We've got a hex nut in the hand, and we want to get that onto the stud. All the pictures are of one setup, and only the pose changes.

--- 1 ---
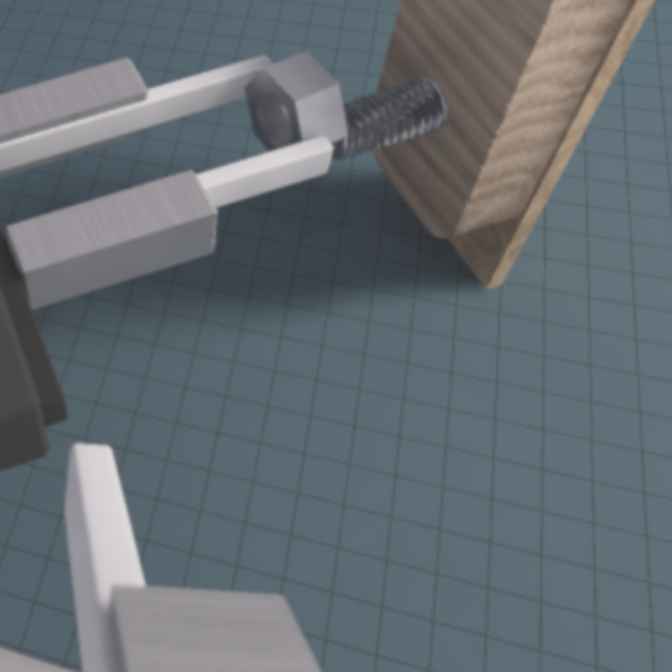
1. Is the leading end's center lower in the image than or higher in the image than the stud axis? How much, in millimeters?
10.1 mm higher
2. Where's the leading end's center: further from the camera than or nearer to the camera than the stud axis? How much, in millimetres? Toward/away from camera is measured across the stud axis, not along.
4.3 mm nearer
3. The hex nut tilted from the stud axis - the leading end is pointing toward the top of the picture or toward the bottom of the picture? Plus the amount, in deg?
5° up
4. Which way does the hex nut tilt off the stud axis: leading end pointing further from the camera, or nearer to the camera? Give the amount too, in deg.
5° further

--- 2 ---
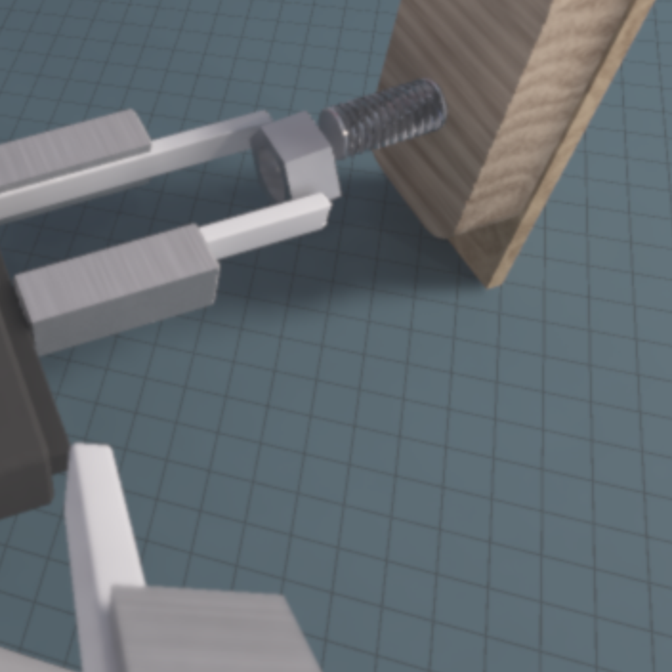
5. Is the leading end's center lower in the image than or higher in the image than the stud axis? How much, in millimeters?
5.2 mm lower
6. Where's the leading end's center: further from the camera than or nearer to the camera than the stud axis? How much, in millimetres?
2.3 mm further
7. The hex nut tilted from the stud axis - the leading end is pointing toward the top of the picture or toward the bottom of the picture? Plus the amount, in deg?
3° up
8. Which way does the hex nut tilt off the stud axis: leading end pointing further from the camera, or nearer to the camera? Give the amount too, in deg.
4° nearer

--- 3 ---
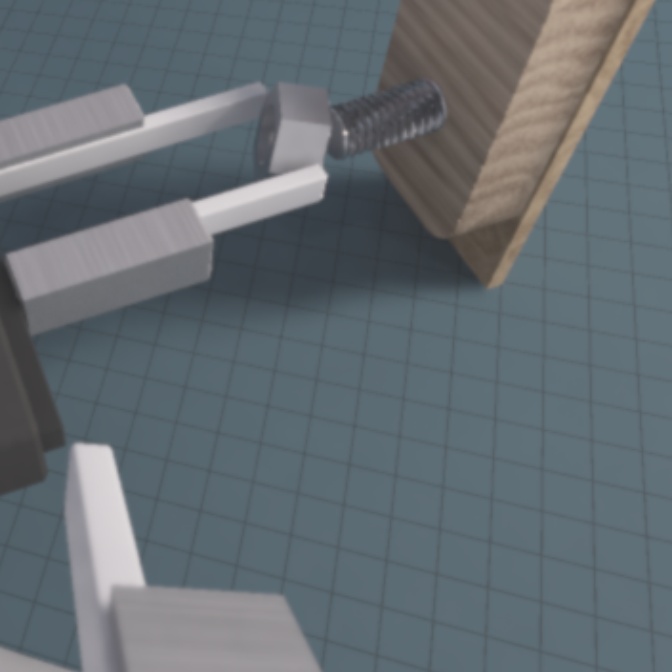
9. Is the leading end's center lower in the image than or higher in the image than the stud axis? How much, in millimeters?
0.3 mm lower
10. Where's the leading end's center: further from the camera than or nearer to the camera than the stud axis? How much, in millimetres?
1.6 mm nearer
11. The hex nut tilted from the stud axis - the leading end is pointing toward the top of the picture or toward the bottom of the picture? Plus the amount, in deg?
25° down
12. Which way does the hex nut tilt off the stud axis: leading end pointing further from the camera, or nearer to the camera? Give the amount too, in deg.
6° nearer

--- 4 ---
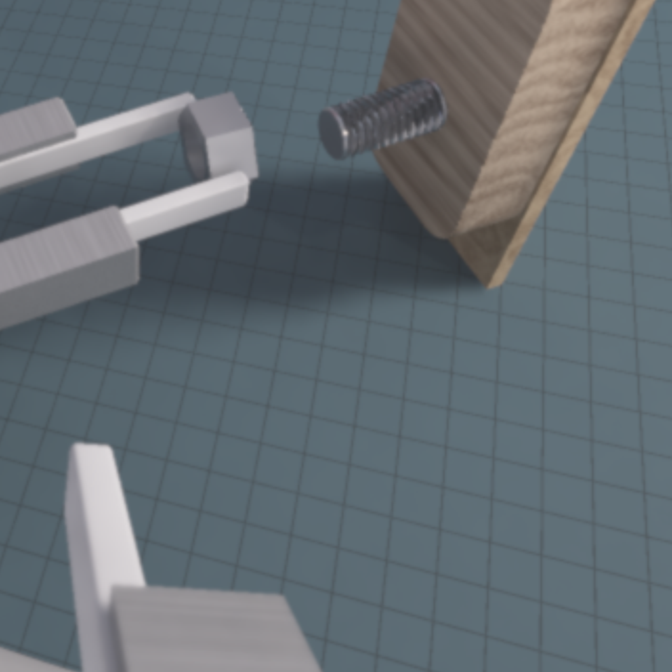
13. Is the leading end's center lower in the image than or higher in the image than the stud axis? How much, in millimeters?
6.1 mm higher
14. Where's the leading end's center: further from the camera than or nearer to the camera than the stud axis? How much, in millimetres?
9.9 mm further
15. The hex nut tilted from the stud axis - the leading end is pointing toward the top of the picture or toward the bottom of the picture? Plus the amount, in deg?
2° down
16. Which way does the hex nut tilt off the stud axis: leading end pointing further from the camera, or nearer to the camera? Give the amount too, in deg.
2° nearer

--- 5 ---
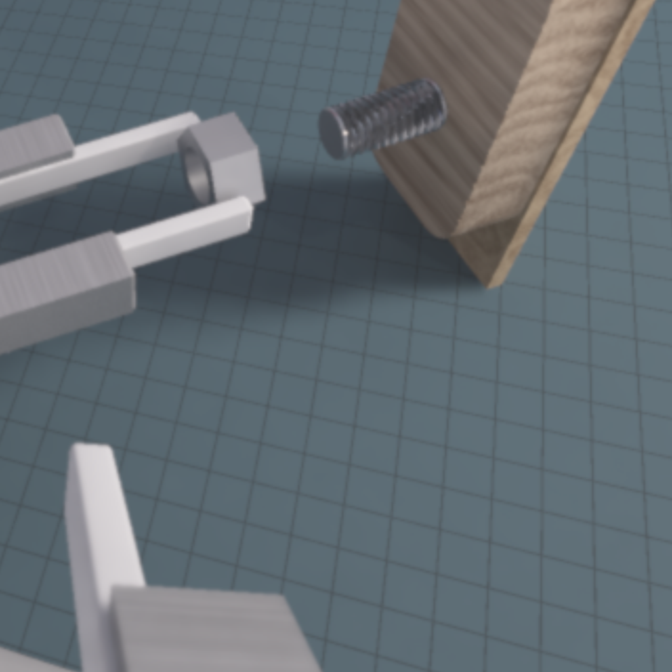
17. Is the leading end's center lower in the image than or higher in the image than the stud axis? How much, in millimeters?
0.0 mm
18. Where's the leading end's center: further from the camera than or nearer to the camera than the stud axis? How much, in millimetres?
0.0 mm
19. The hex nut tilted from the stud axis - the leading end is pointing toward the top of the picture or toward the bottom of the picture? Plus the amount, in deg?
0°
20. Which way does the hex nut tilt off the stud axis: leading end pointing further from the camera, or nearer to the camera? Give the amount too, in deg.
0°

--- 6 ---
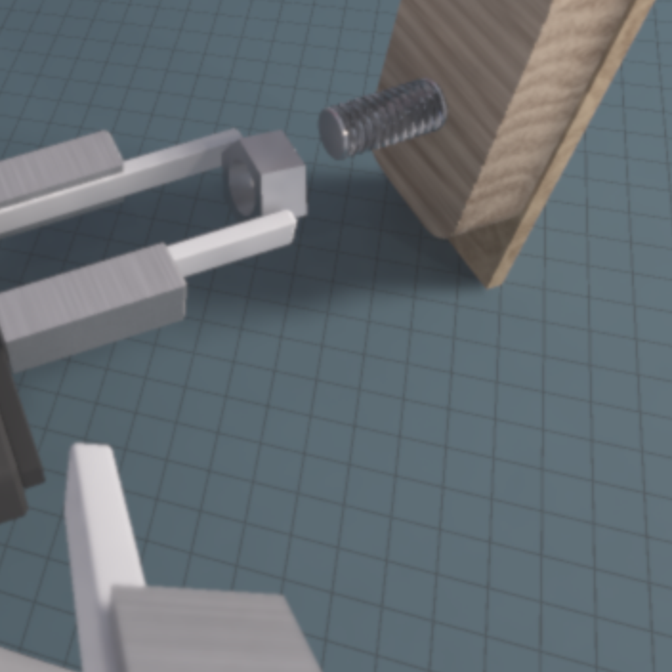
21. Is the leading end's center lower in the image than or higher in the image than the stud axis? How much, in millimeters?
8.0 mm lower
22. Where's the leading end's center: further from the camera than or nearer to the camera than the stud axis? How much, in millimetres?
11.7 mm further
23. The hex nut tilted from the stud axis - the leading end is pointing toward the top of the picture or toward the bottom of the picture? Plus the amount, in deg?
4° down
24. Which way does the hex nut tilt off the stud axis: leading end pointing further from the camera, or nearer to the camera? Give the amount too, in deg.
5° further

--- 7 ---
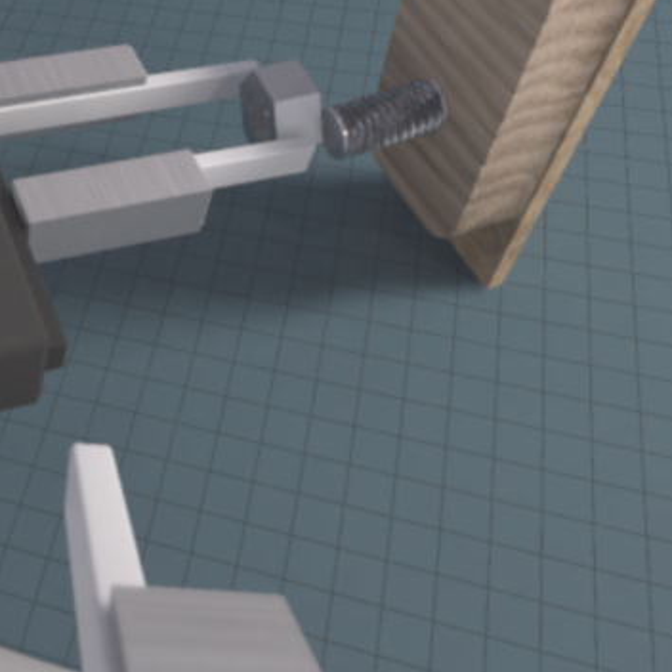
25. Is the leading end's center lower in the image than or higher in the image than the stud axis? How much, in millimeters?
9.8 mm higher
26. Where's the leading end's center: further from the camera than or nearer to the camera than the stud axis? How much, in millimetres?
11.6 mm further
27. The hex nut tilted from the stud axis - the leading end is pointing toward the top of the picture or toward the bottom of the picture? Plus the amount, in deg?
3° down
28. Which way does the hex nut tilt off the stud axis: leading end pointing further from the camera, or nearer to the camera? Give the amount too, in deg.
0°
